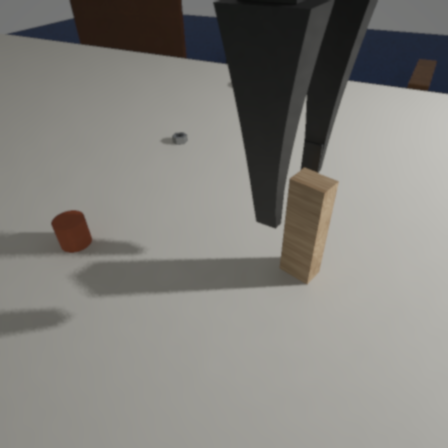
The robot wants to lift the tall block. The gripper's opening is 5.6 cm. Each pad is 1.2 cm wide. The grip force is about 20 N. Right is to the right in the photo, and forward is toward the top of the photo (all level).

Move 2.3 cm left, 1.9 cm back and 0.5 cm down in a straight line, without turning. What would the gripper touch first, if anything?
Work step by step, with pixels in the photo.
Path of the gripper's tip: (291, 195) to (256, 221)
Height above the table: 6.9 cm to 6.4 cm
After 1.0 cm, a finger hits the tall block at (302, 182).
Answer: The tall block
